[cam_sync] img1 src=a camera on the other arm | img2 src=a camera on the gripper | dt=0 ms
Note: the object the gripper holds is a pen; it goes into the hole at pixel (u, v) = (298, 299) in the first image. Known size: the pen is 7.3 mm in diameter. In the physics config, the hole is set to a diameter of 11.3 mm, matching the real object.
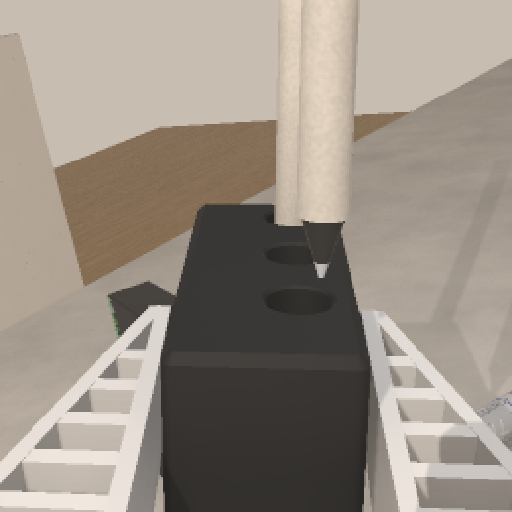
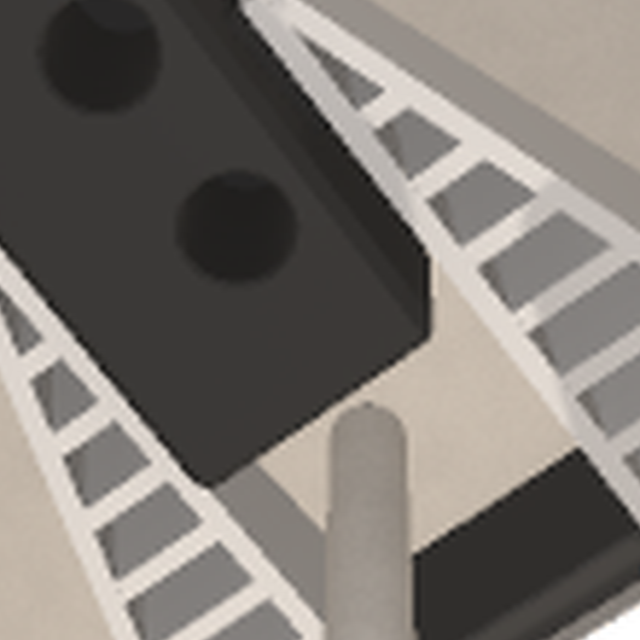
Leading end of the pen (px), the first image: [321, 276]
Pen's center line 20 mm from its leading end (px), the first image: [326, 136]
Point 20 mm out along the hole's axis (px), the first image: [301, 182]
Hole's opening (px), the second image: [236, 229]
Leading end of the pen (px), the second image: [367, 404]
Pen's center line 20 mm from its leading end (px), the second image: [368, 485]
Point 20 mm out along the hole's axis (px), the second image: [227, 296]
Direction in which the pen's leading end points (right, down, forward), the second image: [0.08, -0.47, 0.88]
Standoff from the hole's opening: 11.7 mm
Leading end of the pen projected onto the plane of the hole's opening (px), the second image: [367, 361]
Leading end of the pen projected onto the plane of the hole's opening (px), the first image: [318, 352]
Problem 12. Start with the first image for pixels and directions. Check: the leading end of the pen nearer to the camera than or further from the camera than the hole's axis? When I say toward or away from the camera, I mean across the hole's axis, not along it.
Nearer
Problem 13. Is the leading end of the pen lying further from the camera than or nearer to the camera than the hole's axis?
Nearer
